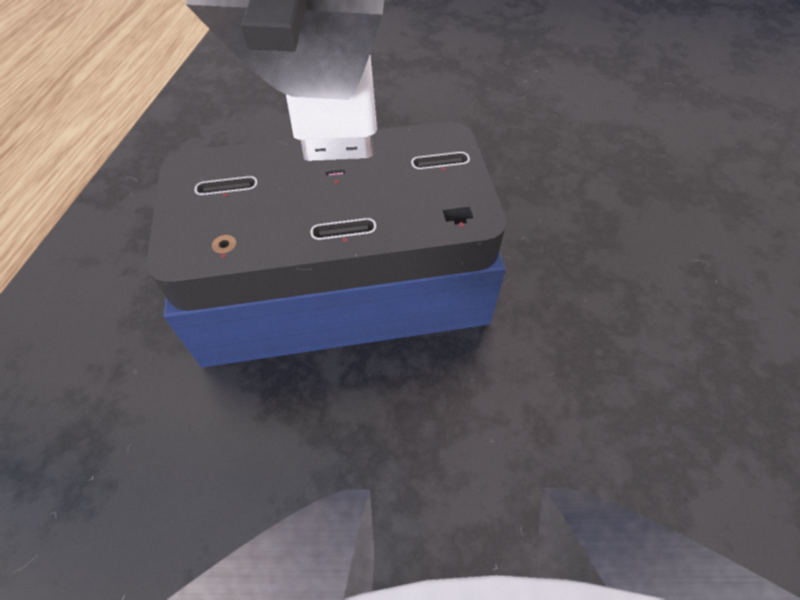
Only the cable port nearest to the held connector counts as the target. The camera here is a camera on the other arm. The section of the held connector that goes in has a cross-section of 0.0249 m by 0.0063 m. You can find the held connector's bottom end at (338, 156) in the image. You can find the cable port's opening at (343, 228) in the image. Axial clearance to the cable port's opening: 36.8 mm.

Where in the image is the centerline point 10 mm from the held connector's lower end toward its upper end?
(335, 128)

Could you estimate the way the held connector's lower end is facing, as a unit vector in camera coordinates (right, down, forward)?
[0.07, 0.82, 0.56]

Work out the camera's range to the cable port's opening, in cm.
21.0 cm

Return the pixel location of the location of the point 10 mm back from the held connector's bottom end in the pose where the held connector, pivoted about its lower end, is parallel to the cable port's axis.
(335, 133)

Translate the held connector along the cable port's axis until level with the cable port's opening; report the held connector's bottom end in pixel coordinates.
(348, 227)

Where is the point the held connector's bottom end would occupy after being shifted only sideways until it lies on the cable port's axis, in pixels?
(333, 158)

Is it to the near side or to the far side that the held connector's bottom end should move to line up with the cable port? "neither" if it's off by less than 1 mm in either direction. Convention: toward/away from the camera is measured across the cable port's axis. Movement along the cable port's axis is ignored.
neither

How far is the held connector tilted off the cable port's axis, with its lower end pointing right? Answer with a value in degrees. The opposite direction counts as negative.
0

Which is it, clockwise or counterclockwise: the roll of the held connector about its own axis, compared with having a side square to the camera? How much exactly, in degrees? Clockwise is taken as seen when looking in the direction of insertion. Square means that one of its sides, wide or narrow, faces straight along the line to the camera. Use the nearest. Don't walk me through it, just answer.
12° clockwise

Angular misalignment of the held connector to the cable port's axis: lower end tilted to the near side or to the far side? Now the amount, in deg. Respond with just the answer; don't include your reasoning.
22° to the near side

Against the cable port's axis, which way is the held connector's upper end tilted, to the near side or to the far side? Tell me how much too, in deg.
22° to the far side

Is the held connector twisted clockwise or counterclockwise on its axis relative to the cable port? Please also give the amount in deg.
13° clockwise
